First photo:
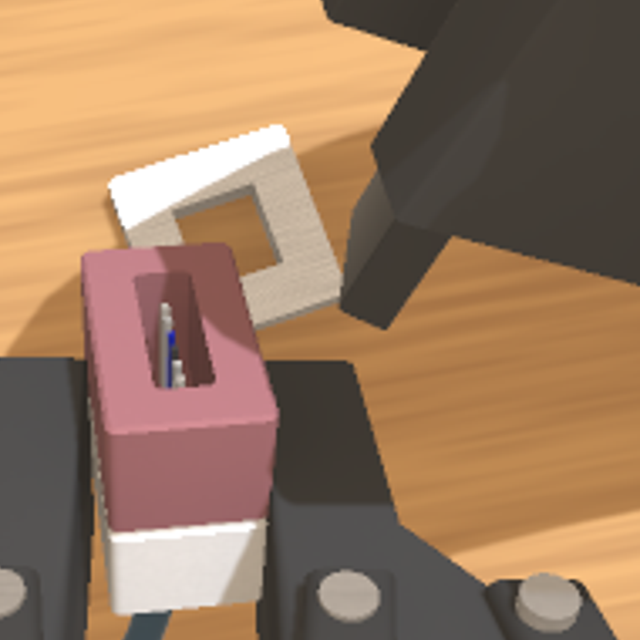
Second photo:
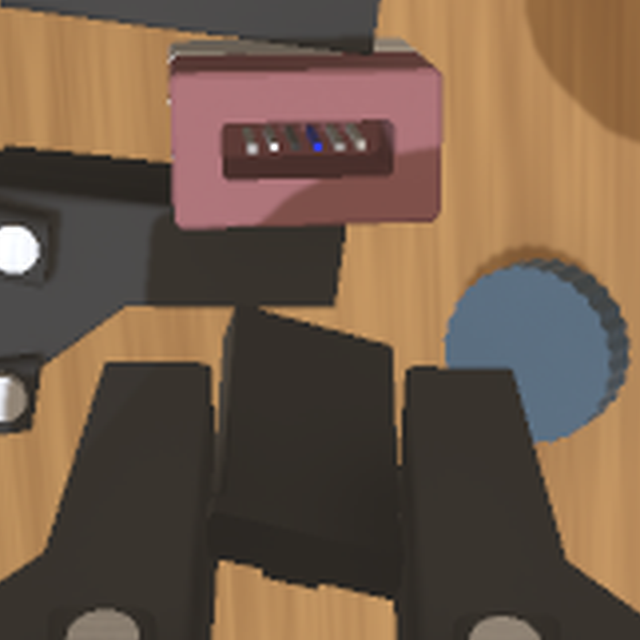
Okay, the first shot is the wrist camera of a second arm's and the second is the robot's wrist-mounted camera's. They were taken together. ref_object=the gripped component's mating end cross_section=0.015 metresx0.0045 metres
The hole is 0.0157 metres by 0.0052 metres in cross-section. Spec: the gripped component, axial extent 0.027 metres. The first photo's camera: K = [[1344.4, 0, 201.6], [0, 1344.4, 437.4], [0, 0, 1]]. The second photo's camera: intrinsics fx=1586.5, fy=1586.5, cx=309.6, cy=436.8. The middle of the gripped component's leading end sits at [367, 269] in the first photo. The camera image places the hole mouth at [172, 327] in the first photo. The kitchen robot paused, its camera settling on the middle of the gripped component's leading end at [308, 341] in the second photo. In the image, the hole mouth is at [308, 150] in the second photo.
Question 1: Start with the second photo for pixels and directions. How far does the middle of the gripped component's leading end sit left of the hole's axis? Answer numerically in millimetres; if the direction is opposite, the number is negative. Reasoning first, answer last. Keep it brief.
Tip at [308, 341], hole at [308, 150]
Gap along the axis ≈ 5.1 mm
Pushed straight in, it lands at [303, 324]
Its miss has a component of 5.1 px left
Scale that way ≈ 10.82 px/mm
Offset = 5.1 / 10.82 = 0.5 mm
Answer: 0.5
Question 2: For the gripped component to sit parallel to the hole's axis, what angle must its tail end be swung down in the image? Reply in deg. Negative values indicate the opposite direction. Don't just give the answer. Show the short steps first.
Tip at [308, 341]
20 mm back along its center line: [305, 493]
If it were straight, that would be at [330, 417]
The difference has a component of 82.2 px down in the image
At about 11.55 px/mm, that's 82.2 / 11.55 = 7.1 mm
Its tail end leans asin(7.1 / 20) = 21° that way, so its tip points up in the image
Answer: -21
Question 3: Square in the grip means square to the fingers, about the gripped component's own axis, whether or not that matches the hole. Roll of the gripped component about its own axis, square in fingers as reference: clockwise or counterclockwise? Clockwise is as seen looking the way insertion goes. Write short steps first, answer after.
Across its tip, its midline runs from [229, 319] to [385, 362]
Square in the fingers, that would run from [225, 339] to [390, 342]
So it's rolled about 18° clockwise
Answer: clockwise
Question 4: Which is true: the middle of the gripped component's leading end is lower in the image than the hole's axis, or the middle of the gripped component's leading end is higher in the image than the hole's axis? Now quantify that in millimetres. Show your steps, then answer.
Tip at [308, 341], hole at [308, 150]
Gap along the axis ≈ 5.1 mm
Pushed straight in, it lands at [303, 324]
Its miss has a component of 174.4 px down in the image
Scale that way ≈ 10.62 px/mm
Offset = 174.4 / 10.62 = 16.4 mm
Answer: 16.4 mm lower
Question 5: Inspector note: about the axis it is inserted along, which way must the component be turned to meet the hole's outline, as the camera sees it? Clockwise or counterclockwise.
counterclockwise
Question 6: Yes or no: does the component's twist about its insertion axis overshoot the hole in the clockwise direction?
Yes
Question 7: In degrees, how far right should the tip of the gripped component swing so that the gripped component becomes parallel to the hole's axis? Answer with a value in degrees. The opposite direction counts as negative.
-5
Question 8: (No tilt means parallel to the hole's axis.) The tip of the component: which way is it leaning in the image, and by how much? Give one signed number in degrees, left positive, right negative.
-5°
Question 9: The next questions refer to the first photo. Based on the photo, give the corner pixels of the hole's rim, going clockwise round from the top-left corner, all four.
[132, 274], [189, 270], [217, 385], [154, 390]
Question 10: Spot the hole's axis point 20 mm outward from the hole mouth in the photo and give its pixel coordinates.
[175, 120]
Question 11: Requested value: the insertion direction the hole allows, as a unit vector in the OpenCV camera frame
[-0.02, 0.72, 0.69]
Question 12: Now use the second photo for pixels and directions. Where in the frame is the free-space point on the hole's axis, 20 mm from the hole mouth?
[330, 198]
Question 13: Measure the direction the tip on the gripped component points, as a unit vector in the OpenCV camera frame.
[0.01, -0.67, 0.74]
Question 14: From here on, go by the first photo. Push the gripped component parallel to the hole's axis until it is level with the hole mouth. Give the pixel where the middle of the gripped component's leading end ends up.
[361, 317]
